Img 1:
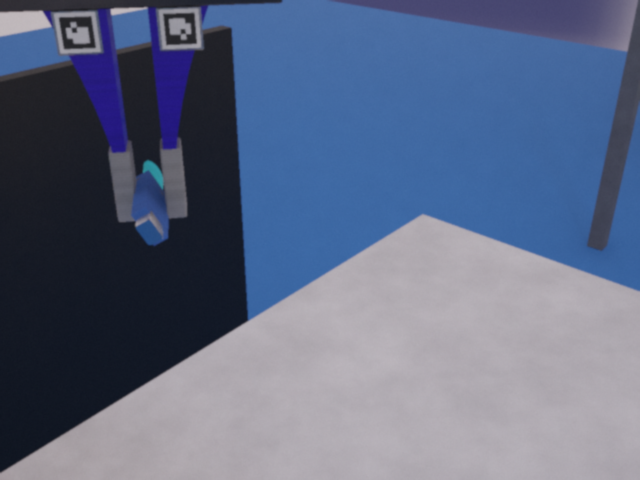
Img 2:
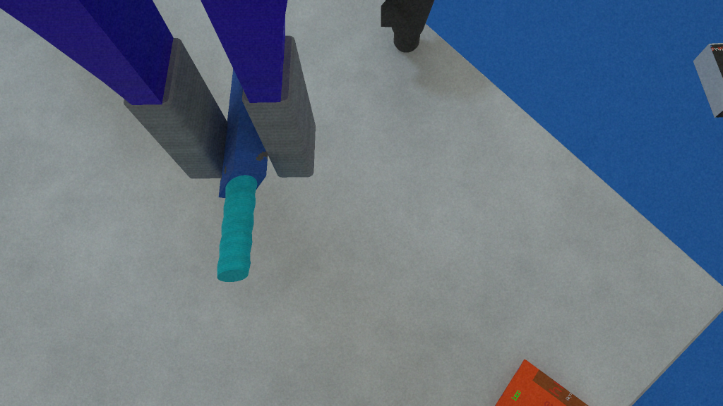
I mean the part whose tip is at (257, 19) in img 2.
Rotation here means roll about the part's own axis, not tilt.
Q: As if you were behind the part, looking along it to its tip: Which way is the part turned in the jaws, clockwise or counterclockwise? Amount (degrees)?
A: clockwise, 27 degrees
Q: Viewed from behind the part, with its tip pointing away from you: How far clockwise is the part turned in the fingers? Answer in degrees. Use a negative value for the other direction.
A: +27
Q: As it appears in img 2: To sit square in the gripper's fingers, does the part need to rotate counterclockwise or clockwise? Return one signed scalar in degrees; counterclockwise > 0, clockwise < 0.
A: +27
